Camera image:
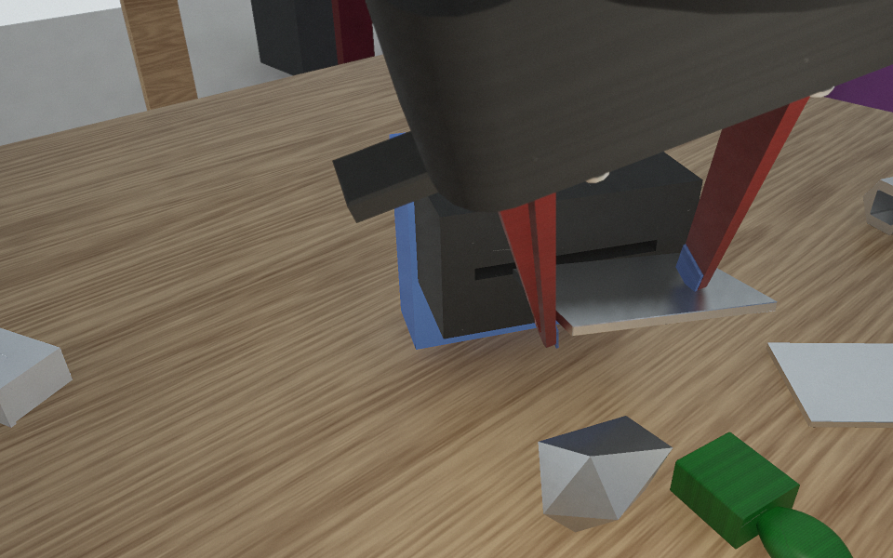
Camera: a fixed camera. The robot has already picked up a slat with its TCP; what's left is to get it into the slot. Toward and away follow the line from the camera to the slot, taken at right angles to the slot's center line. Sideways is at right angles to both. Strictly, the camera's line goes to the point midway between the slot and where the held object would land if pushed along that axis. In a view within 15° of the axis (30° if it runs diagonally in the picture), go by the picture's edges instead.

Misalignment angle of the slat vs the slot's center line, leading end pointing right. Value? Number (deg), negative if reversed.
-7
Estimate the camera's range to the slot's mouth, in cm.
22.3 cm
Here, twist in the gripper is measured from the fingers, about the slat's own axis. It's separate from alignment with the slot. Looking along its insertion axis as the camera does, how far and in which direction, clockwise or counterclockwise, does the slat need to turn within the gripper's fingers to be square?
It needs to turn 20° counterclockwise in the fingers.
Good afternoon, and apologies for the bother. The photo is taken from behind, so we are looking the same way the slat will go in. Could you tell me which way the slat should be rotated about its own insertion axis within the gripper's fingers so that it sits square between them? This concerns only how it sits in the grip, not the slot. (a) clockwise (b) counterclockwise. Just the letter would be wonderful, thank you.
b
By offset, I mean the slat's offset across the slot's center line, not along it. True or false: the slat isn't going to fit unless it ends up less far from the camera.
True
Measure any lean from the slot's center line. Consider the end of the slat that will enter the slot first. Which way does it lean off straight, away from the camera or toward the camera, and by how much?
Away from the camera, 7°
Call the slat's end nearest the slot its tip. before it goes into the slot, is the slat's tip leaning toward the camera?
no
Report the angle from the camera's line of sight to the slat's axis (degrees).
34
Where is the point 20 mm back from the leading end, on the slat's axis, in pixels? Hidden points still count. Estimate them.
(636,288)
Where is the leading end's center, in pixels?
(602,264)
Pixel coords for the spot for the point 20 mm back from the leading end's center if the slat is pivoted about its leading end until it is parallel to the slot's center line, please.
(634,299)
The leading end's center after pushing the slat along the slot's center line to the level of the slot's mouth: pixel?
(595,255)
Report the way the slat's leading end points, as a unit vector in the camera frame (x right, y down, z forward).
[-0.27, -0.35, 0.90]
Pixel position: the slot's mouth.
(568,259)
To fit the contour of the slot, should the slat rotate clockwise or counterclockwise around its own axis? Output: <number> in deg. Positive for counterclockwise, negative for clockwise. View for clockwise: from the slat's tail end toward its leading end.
4
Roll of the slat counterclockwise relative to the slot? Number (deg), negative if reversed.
-4
